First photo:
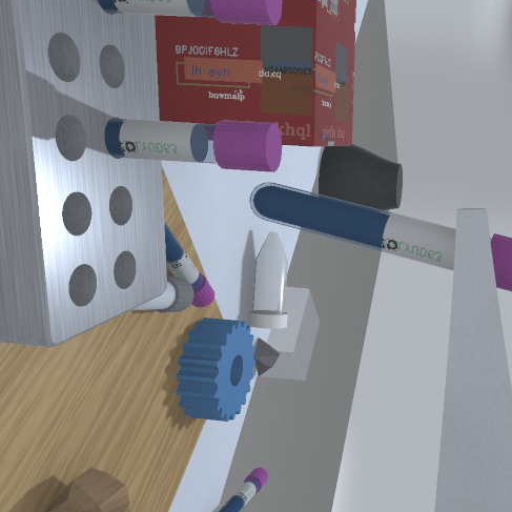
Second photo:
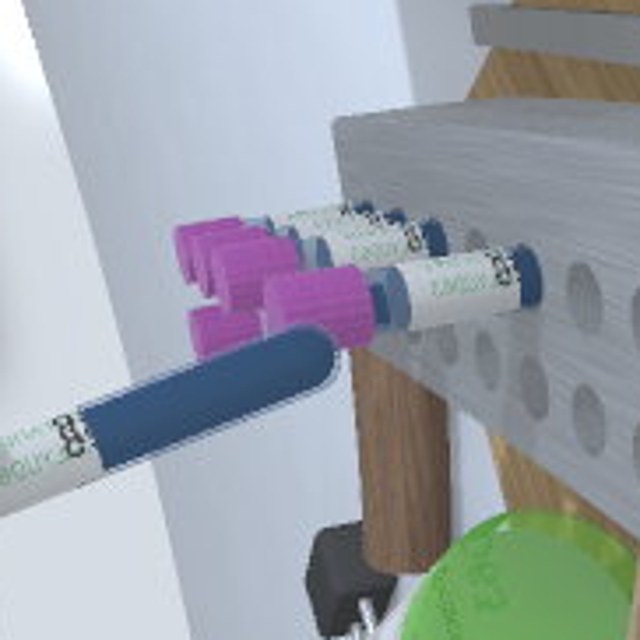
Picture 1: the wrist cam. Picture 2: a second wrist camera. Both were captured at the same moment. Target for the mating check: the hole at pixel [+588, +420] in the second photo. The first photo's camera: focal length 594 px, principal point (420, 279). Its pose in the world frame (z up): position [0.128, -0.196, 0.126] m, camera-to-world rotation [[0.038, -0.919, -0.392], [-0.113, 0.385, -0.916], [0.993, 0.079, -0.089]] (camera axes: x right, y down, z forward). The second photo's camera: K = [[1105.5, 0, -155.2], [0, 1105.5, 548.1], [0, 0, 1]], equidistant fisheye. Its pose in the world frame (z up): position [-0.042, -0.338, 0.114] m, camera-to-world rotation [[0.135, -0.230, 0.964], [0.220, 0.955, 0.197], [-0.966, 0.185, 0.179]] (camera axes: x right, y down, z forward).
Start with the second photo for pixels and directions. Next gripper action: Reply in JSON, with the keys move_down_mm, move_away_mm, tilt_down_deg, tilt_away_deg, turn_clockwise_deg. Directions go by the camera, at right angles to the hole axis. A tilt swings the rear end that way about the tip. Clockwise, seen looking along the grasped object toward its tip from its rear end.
{"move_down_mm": 14.7, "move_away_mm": 0.2, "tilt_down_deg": -10, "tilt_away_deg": 6, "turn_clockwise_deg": 0}
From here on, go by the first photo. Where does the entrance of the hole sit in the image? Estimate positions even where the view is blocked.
(77, 213)
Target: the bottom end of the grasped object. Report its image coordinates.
(252, 197)
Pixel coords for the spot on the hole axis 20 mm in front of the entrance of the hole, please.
(166, 220)
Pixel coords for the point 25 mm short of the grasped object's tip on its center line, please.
(353, 223)
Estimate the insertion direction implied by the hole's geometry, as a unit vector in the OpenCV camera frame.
[-0.99, -0.08, 0.09]
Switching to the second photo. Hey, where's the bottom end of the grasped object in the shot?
(336, 346)
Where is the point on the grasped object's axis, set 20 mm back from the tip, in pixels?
(192, 402)
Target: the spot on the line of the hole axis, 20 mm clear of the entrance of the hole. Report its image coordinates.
(456, 446)
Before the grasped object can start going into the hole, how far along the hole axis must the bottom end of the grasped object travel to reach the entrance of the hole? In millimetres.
33.5 mm
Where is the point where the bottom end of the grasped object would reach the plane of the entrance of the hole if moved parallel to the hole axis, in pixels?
(568, 306)
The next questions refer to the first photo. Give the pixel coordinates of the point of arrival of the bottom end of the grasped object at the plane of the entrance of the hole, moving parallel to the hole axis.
(115, 187)
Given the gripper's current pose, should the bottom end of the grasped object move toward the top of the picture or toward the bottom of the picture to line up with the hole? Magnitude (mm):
6.5 mm down
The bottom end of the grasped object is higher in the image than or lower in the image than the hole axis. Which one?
higher
